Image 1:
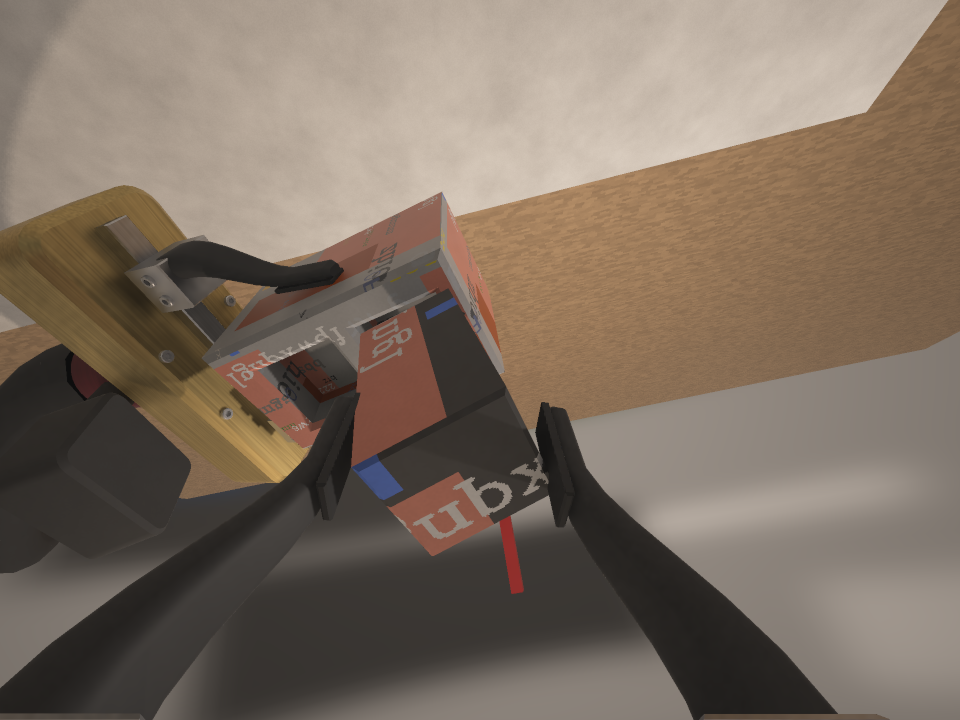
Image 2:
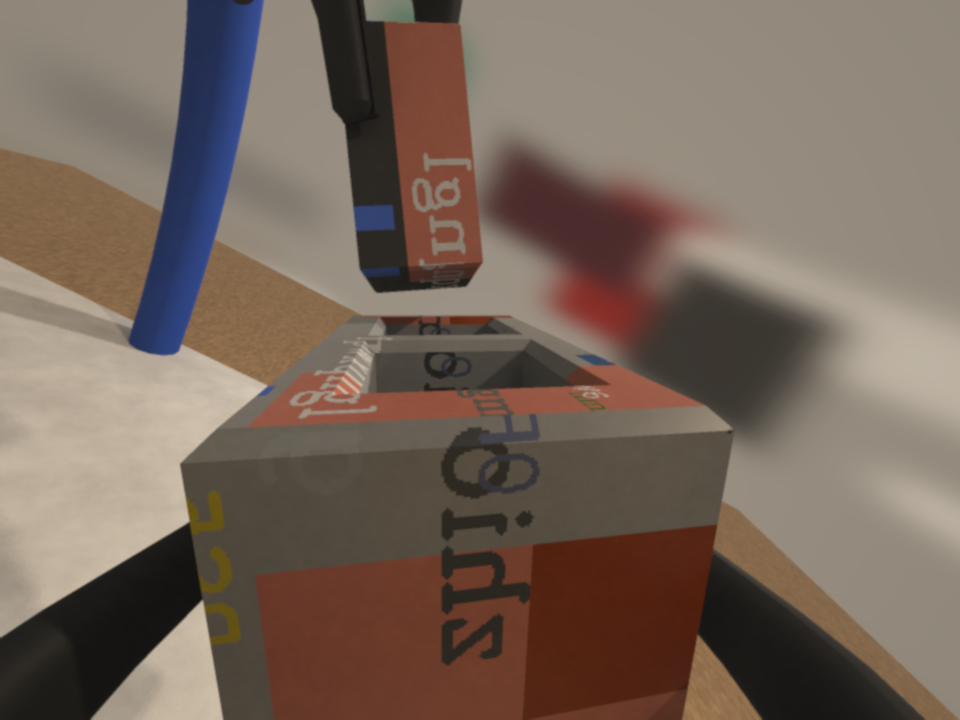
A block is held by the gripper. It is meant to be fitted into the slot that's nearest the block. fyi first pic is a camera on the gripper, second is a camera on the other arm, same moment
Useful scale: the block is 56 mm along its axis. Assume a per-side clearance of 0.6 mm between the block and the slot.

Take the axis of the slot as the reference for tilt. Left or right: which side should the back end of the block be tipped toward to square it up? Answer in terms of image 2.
Right

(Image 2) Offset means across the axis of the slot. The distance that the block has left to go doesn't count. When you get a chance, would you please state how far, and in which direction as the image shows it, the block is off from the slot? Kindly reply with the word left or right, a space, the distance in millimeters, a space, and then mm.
left 4.8 mm

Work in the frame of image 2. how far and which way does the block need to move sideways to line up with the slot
4.8 mm right

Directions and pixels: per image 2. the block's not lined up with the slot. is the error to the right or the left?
to the left

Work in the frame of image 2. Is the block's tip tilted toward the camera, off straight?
Yes.

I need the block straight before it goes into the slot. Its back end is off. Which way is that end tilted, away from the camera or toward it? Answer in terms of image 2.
Away from the camera.

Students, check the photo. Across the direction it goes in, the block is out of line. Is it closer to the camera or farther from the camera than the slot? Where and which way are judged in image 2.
Farther

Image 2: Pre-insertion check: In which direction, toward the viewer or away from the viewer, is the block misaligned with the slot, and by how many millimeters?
Away from the viewer, 6.5 mm

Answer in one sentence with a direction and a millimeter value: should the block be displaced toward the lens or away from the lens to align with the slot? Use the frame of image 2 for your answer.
It should be displaced 6.5 mm toward the lens.
